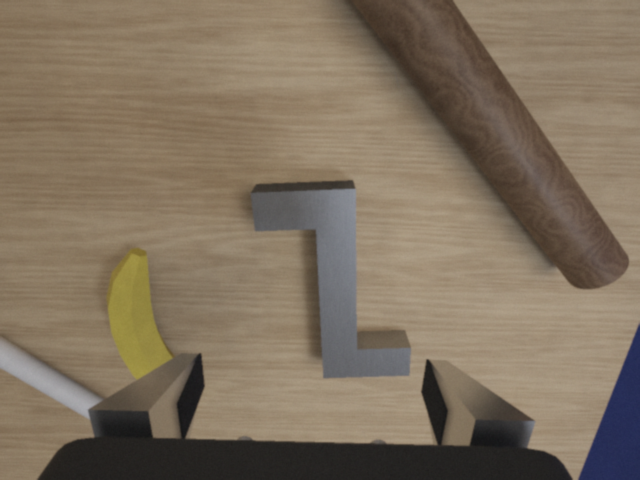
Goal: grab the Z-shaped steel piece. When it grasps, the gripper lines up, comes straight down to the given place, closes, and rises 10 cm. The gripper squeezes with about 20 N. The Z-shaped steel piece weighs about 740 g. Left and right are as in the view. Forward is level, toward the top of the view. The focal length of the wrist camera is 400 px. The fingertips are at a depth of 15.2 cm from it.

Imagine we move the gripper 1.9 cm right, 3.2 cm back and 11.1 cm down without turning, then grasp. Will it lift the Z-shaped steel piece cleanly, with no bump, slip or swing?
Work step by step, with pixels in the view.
Open fingertips: (282, 294) and (408, 298)
Their height above the table: 0.4 cm
Way in: clear.
The fingers overlap it by 1.6 cm from their tips.
Width at the pads: 2.4 cm
Once gripped, the pads press on it about 5° from head-on.
Weight: about 740 g
Center of mass: (337, 285), 1.2 cm horizontally from the middle of where it's gripped
The pads can hold that.
Answer: Yes

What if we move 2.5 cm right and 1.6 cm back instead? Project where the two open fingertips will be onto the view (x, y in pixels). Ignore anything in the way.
(271, 402) and (483, 407)

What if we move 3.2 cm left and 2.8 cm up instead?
(78, 430) and (343, 437)
